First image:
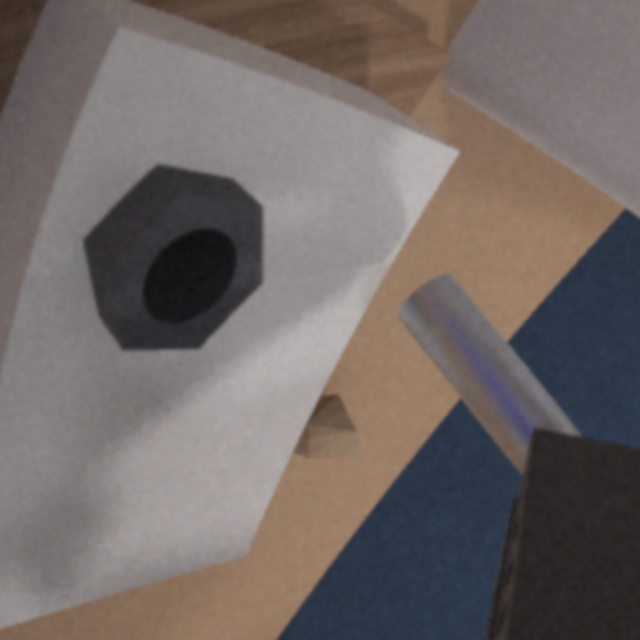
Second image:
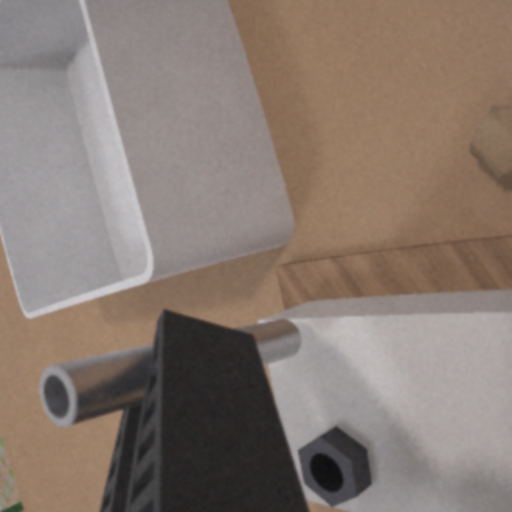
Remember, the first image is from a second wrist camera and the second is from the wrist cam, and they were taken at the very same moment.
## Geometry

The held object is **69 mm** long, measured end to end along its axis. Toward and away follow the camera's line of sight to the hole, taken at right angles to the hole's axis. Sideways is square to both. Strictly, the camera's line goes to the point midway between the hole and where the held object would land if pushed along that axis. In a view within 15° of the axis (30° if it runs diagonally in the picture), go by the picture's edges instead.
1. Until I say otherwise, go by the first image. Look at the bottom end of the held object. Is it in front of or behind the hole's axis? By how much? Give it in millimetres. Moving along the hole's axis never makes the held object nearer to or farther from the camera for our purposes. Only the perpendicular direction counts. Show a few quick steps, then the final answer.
The first image: tip at (425, 296), hole at (190, 277)
The second image: tip at (284, 338), hole at (326, 473)
Let g be the gap along the axis, d the offset away from the first image's camera, and s the offset downward in the first image
s ≈ -18.4 mm
In the first image it looks 25.2 mm out along the axis: 0.69 g + 0.72 d + 0.11 s = 25.2
In the second image it looks -10.8 mm out along the axis: 0.77 g - 0.55 d - 0.32 s = -10.8
Solving: g = 3.2 mm, d = 34.8 mm
So: Behind, 34.8 mm
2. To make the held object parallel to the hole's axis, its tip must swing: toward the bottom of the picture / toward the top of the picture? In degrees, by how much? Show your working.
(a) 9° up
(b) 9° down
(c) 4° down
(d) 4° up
Tip at (425, 296)
20 mm back along its center line: (507, 400)
If it were straight, that would be at (518, 377)
The difference has a component of 21.5 px toward the bottom of the picture
At about 7.13 px/mm, that's 21.5 / 7.13 = 3.0 mm
Its rear end leans asin(3.0 / 20) = 9° that way, so its tip points toward the top of the picture
So: b
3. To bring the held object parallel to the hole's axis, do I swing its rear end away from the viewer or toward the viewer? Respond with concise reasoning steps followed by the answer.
If it were straight, the held object would be seen about 58° from end-on
It's seen about 71° from end-on
Its rear end leans 71 - 58 = 13° away from the viewer, so its tip points toward the viewer
So: Toward
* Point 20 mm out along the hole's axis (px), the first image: (284, 382)
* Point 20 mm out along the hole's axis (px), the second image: (275, 507)
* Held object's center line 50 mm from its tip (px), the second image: (140, 375)
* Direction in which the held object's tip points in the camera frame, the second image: [0.62, -0.18, 0.77]
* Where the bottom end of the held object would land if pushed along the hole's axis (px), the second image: (292, 335)
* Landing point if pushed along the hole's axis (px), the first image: (411, 285)
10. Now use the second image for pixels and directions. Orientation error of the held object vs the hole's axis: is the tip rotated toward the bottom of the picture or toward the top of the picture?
Down
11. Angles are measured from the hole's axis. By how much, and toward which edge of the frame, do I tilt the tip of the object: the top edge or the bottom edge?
2° toward the top edge
